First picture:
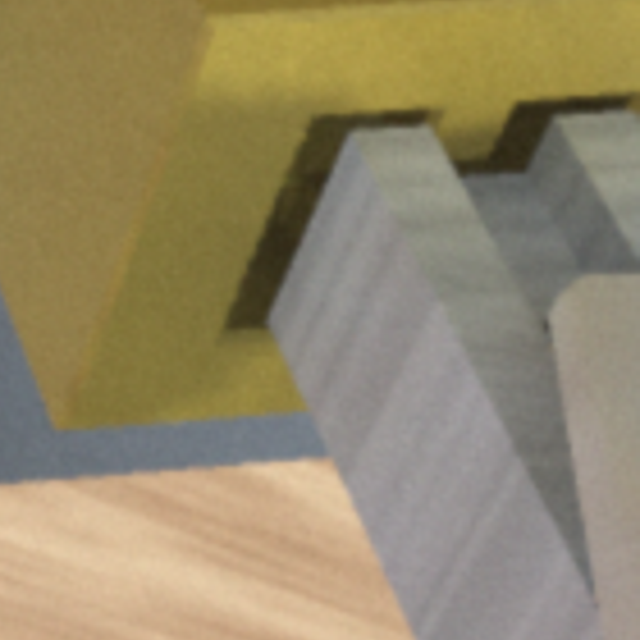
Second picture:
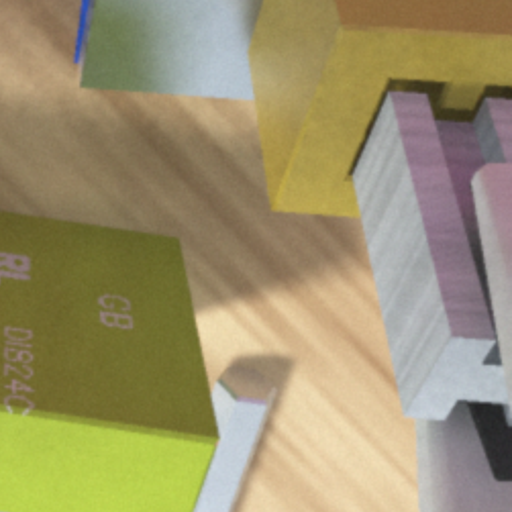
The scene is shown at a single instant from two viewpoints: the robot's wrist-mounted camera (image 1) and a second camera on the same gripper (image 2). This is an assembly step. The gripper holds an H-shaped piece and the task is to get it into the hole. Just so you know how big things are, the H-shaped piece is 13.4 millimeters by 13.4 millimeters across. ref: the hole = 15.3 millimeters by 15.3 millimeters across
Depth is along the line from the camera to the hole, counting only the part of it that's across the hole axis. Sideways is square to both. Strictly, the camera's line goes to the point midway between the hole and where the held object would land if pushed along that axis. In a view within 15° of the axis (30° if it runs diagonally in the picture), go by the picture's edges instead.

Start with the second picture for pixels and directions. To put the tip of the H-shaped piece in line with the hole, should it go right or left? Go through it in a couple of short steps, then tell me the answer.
Tip at [434, 140], hole at [442, 137]
Gap along the axis ≈ 0.2 mm
Pushed straight in, it lands at [434, 138]
Its miss has a component of 8.8 px left
Scale that way ≈ 10.27 px/mm
Offset = 8.8 / 10.27 = 0.9 mm
Final answer: Right
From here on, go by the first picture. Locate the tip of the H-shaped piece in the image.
[444, 219]
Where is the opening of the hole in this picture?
[424, 223]
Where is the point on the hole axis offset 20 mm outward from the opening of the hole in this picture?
[606, 566]
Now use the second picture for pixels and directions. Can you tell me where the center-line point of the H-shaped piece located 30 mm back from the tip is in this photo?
[501, 382]
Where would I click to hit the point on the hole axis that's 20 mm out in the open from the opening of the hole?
[485, 290]
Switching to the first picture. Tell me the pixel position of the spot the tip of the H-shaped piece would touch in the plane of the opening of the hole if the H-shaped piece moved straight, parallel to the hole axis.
[442, 216]
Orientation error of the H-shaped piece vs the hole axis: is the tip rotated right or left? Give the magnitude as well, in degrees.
0°
